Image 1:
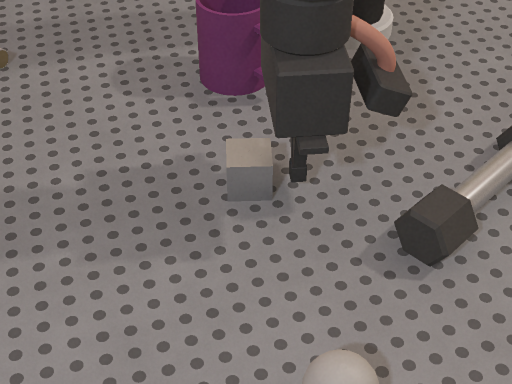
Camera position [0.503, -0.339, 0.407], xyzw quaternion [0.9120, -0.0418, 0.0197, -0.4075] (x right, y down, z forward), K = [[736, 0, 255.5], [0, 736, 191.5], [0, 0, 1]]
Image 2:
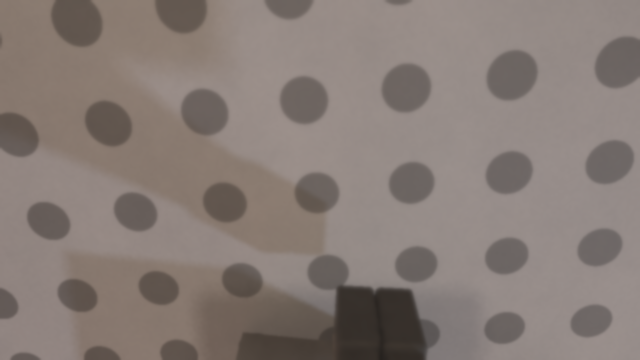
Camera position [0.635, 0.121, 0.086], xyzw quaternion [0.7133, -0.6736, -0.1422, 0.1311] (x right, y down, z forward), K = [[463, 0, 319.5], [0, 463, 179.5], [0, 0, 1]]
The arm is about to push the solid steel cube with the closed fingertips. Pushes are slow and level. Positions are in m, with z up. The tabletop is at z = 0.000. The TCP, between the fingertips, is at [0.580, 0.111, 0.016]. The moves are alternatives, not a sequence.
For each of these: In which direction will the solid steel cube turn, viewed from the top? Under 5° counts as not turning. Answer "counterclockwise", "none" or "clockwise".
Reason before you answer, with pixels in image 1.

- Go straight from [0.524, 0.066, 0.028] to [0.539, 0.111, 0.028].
Center of mass: [249, 169]
Path: [232, 207] to [247, 168]
Looking along the push, its line passes 0.001 m right of the center of mass.
That leaves almost no lever to turn it.
Answer: none

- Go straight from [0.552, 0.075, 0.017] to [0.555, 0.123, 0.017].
Center of mass: [249, 169]
Path: [268, 206] to [265, 167]
Looking along the push, its line passes 0.014 m right of the center of mass.
Pushing on the right turns it counterclockwise.
Answer: counterclockwise

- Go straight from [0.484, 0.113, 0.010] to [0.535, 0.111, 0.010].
Center of mass: [249, 169]
Path: [180, 186] to [243, 185]
Looking along the push, its line passes 0.010 m right of the center of mass.
Pushing on the right turns it counterclockwise.
Answer: counterclockwise

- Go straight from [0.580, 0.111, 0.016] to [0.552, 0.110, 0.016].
Center of mass: [249, 169]
Path: [297, 176] to [264, 179]
Looking along the push, its line passes 0.010 m left of the center of mass.
Pushing on the left turns it clockwise.
Answer: clockwise

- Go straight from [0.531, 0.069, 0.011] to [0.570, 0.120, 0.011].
Center of mass: [249, 169]
Path: [242, 220] to [284, 174]
Looking along the push, its line passes 0.024 m right of the center of mass.
Pushing on the right turns it counterclockwise.
Answer: counterclockwise

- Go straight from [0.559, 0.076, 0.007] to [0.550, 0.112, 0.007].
Center of mass: [249, 169]
Path: [276, 215] to [260, 185]
Looking along the push, its line passes 0.007 m right of the center of mass.
Pushing on the right turns it counterclockwise.
Answer: counterclockwise
